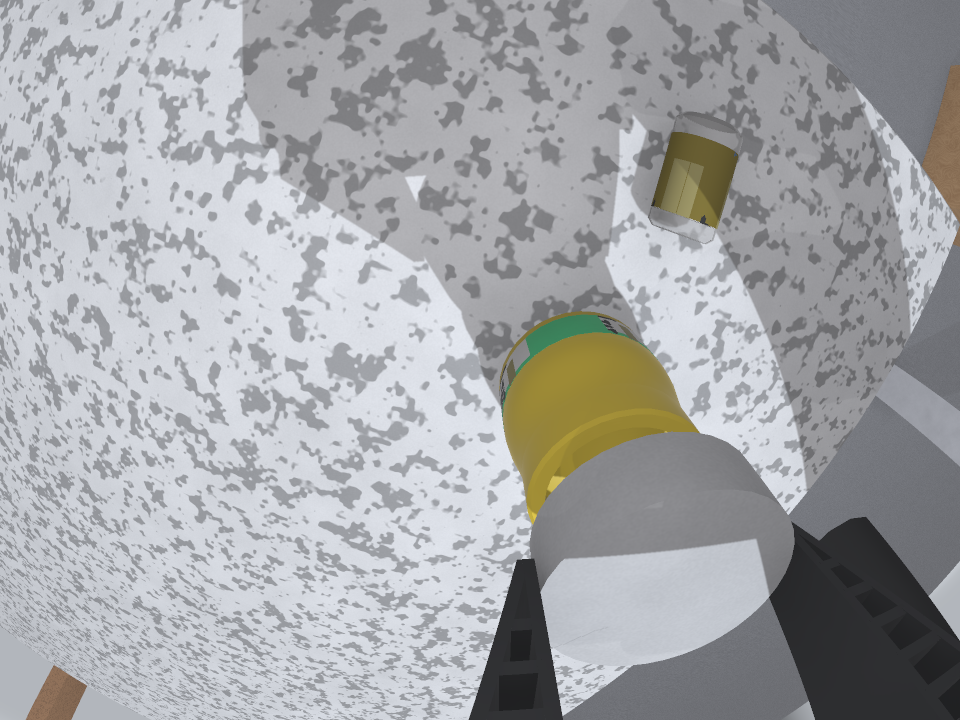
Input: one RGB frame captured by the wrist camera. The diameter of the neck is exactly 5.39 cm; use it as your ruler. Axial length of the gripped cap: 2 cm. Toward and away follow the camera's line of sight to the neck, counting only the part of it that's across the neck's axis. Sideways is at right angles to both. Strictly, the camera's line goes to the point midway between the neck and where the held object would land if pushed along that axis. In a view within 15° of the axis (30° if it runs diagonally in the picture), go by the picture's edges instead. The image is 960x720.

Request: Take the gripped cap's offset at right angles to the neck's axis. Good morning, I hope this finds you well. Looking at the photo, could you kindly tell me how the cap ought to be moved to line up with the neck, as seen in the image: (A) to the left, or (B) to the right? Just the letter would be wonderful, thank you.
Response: A

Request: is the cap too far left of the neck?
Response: no

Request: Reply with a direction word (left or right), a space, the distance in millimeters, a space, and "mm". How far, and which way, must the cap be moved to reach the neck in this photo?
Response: left 2 mm

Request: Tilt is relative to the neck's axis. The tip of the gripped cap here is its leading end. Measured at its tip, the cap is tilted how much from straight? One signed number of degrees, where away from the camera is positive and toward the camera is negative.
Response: +2.8°

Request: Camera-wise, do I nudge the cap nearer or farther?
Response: farther

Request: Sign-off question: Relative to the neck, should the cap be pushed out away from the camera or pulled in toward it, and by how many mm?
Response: Out away from the camera, 5 mm

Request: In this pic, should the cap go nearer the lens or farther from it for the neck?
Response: Farther
